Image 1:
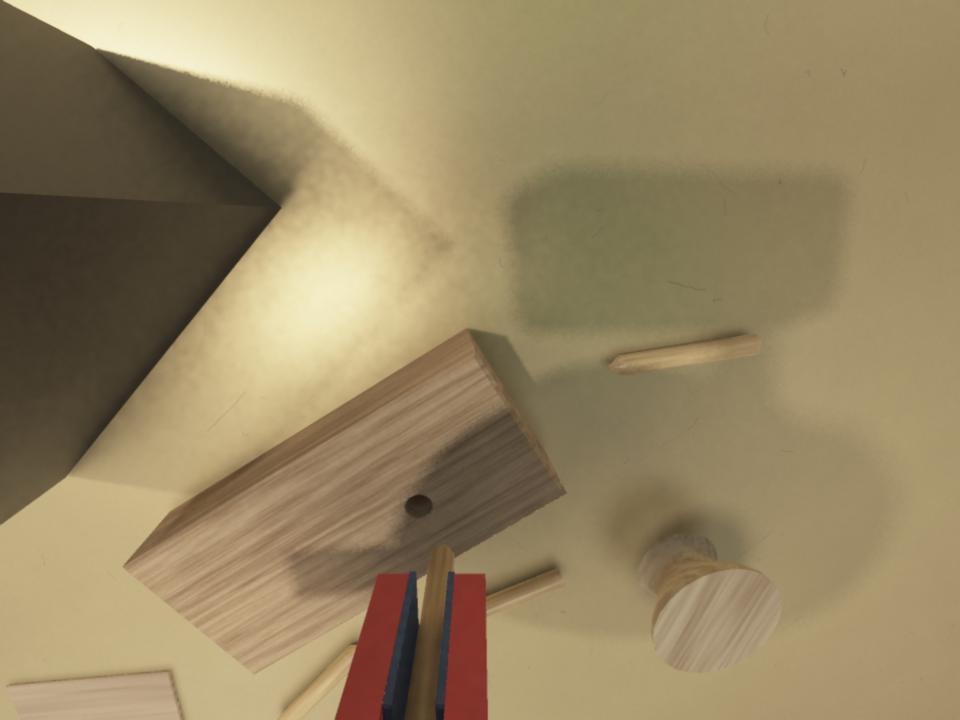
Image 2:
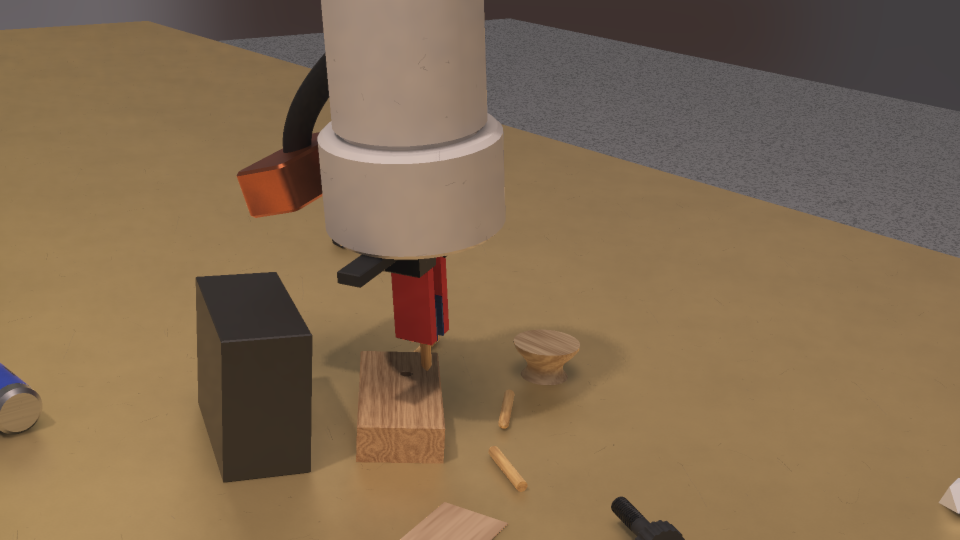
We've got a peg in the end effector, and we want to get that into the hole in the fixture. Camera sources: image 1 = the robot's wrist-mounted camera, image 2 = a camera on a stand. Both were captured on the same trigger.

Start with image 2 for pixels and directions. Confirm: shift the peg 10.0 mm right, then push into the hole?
No. That move goes the wrong way. Tilt the peg's back end 5.3 degrees right and 4.9 degrees farther from the camera, pivoting on its tip. Shift the peg 10.0 mm left. Then slide it straight in.

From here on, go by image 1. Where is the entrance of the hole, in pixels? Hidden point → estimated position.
(418, 506)

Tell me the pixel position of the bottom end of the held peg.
(443, 546)

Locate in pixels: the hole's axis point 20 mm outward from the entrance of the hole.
(417, 583)

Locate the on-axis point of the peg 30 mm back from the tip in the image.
(426, 689)

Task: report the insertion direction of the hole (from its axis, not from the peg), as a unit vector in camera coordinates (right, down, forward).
[-0.12, -0.31, 0.94]

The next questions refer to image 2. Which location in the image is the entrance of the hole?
(406, 373)

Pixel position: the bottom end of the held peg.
(426, 370)

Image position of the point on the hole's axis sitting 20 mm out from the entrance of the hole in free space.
(407, 335)

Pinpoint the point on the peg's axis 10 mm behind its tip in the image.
(425, 352)

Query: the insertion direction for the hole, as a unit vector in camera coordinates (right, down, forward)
[-0.06, 0.94, 0.33]

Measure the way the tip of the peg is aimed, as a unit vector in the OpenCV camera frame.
[0.03, 0.91, 0.42]

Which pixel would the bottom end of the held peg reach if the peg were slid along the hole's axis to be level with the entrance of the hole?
(426, 374)

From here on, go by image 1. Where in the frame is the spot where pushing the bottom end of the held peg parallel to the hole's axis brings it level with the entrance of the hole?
(443, 539)

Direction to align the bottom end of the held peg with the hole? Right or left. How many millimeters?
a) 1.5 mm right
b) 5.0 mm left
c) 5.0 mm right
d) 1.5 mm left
b
